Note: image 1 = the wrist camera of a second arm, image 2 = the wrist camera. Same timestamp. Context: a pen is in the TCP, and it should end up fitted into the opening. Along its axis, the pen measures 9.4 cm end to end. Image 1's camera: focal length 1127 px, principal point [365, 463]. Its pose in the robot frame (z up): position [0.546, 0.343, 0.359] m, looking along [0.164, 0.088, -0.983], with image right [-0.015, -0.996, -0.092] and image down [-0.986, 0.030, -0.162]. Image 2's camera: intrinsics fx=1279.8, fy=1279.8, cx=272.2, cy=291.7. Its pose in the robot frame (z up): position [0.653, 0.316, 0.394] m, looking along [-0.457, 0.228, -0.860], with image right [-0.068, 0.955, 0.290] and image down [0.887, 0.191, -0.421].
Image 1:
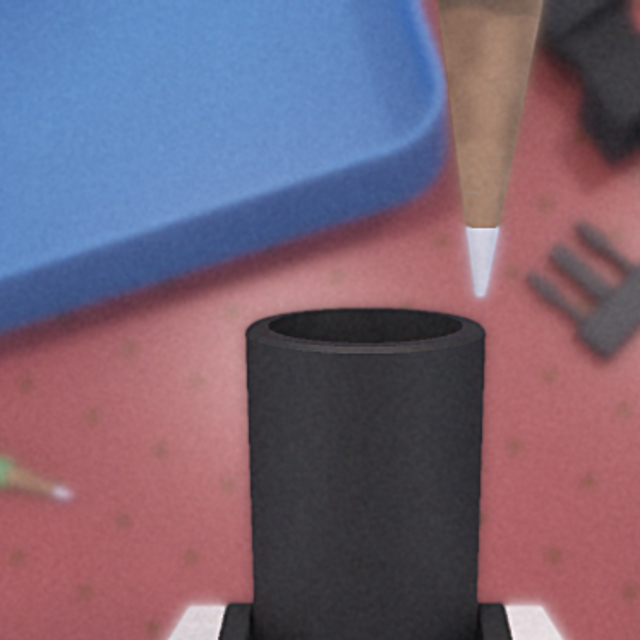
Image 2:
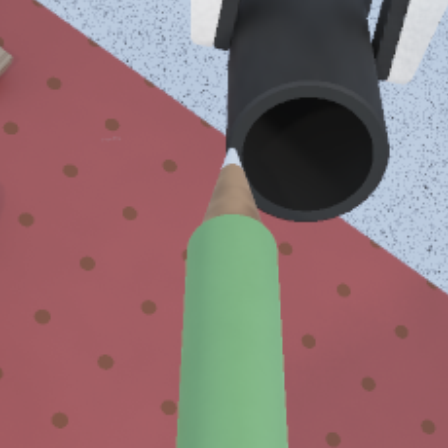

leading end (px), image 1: [480, 296]
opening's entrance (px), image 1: [365, 324]
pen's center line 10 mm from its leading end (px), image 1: [484, 163]
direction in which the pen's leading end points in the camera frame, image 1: [0.00, 0.94, 0.34]
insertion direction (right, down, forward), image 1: [0.00, 0.96, 0.29]
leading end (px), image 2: [232, 151]
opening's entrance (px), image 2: [307, 155]
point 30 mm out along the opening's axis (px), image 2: [319, 314]
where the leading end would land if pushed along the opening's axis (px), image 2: [232, 141]
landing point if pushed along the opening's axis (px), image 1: [479, 324]
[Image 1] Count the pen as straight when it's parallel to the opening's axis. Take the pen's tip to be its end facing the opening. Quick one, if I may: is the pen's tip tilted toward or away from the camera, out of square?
Away
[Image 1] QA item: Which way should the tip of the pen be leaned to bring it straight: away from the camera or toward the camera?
The tip should be leaned 3° toward the camera.
